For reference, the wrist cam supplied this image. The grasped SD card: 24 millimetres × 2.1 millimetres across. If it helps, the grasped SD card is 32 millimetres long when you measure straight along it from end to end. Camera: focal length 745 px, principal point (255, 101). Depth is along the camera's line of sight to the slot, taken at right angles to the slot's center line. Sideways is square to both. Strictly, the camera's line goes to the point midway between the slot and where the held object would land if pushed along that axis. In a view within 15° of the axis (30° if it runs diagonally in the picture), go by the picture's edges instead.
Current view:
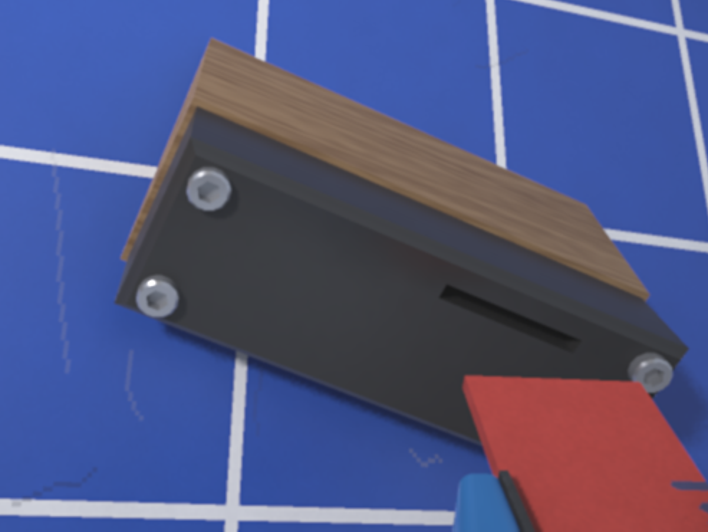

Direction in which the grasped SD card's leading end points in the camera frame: [0.01, -0.37, 0.93]
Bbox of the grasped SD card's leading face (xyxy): [462, 374, 639, 393]
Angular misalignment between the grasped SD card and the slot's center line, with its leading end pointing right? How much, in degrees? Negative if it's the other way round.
3.4
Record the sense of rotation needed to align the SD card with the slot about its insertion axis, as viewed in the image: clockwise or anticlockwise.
clockwise
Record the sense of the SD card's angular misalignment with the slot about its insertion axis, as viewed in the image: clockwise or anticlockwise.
anticlockwise
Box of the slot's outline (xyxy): [438, 284, 582, 353]
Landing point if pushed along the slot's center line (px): (511, 319)
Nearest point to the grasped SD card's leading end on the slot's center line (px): (549, 383)
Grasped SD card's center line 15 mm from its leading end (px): (596, 475)
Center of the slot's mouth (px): (511, 319)
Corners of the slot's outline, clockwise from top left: (446, 284), (582, 340), (573, 353), (438, 297)
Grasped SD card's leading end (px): (550, 383)
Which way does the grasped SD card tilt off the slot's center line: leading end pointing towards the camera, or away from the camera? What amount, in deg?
3.4° towards
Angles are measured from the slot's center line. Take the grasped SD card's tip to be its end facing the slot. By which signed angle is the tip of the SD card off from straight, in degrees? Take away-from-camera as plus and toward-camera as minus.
-3.4°
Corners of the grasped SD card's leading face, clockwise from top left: (464, 374), (639, 381), (636, 393), (462, 386)
